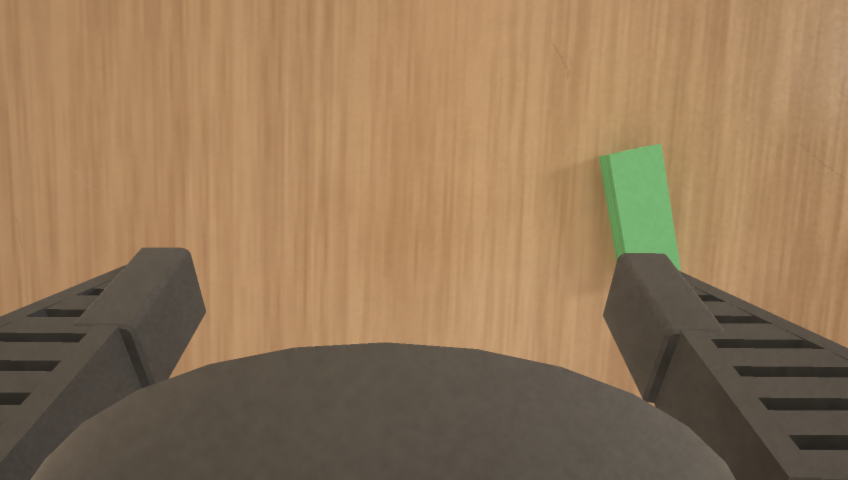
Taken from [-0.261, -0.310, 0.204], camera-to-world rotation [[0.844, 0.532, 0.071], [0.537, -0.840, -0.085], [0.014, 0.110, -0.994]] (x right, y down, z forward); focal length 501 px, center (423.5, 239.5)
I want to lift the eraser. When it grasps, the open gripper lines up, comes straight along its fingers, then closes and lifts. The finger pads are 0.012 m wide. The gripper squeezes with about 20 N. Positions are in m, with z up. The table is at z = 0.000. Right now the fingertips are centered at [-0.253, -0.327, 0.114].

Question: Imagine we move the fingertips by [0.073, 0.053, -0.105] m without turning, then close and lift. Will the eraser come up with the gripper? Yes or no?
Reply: Yes

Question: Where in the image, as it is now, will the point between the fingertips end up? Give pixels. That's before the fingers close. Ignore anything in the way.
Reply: [641, 216]

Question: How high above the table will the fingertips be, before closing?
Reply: 0.010 m

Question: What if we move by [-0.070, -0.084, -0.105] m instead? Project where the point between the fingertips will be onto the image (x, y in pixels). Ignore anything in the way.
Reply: [150, 315]

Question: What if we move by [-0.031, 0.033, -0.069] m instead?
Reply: [382, 98]

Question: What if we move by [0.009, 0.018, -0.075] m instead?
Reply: [462, 207]

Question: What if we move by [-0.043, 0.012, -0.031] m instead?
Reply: [283, 120]
